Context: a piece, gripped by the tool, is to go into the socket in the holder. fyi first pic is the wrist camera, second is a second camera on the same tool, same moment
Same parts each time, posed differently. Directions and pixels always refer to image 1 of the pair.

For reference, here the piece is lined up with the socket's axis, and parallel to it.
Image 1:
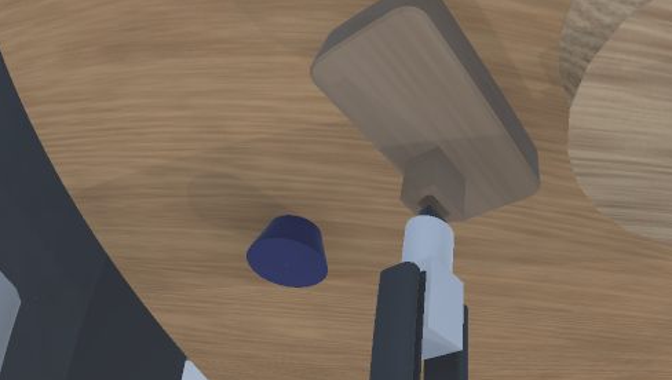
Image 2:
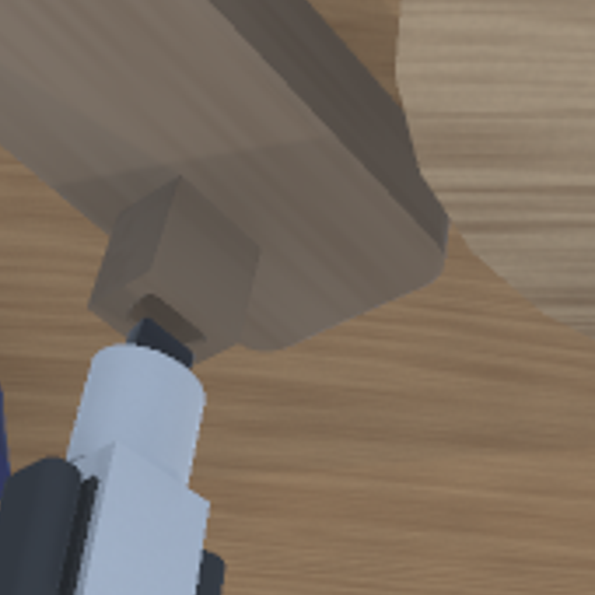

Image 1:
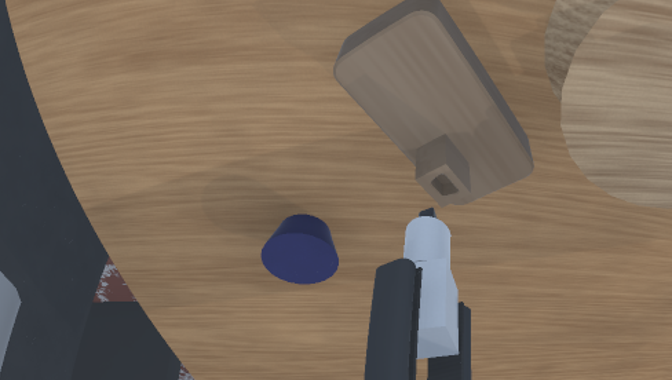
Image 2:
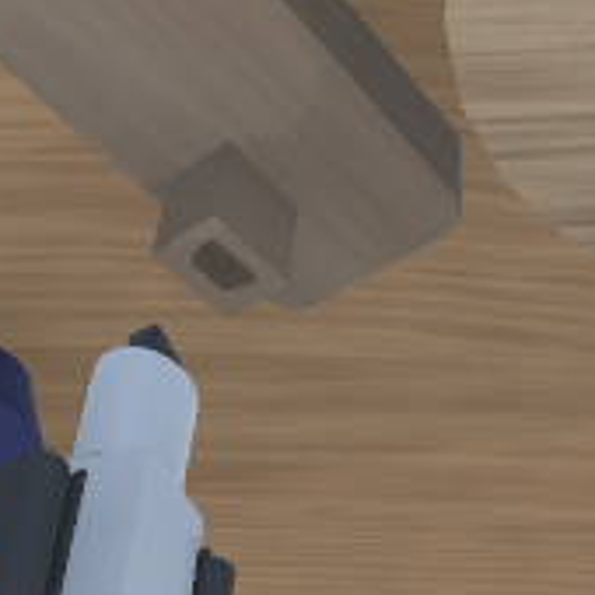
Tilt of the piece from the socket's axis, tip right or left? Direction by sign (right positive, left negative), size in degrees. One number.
3

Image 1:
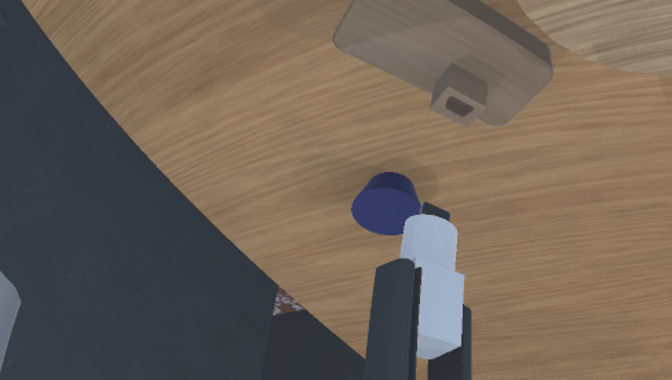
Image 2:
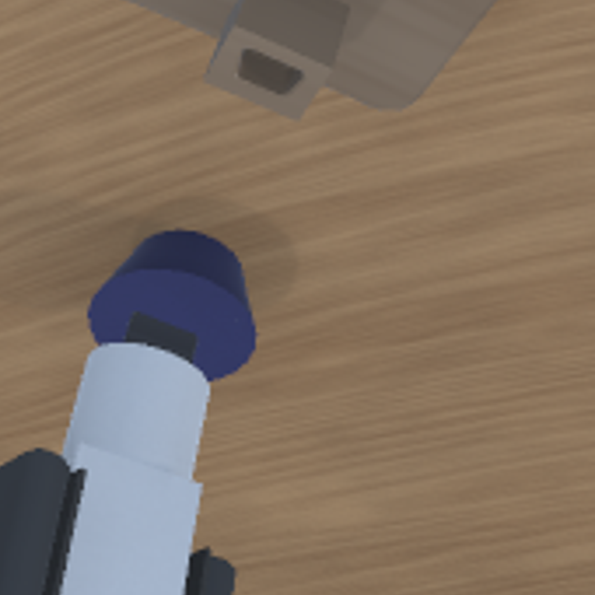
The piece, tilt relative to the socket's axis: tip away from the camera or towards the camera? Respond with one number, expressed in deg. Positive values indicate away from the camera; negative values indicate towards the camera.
-4
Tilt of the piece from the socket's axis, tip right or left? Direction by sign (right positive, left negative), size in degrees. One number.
2

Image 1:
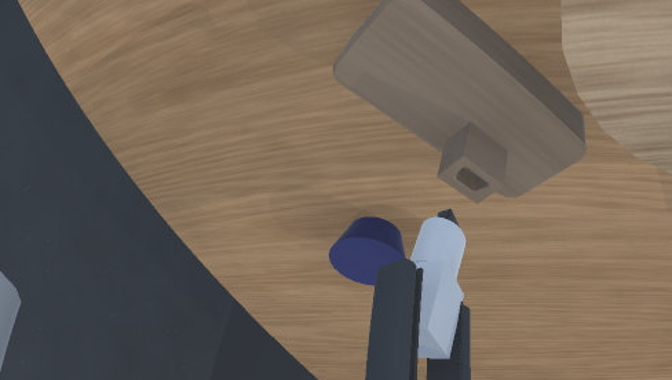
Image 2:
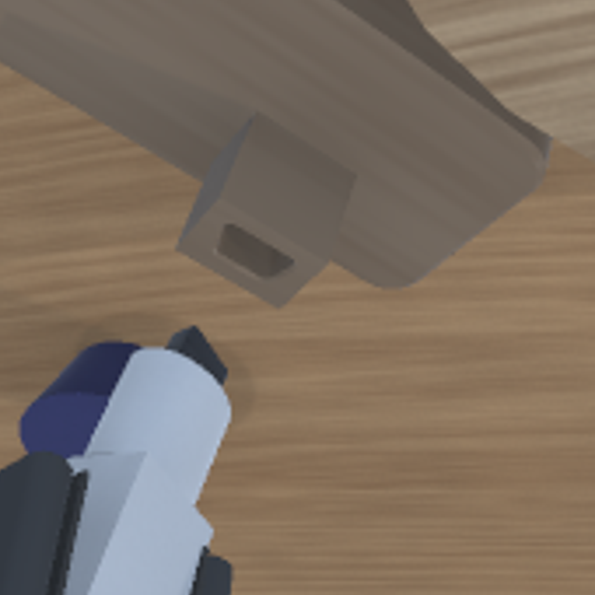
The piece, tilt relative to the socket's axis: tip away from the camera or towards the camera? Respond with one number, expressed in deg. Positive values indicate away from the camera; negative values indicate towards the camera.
0
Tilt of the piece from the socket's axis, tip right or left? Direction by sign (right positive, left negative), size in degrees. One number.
6
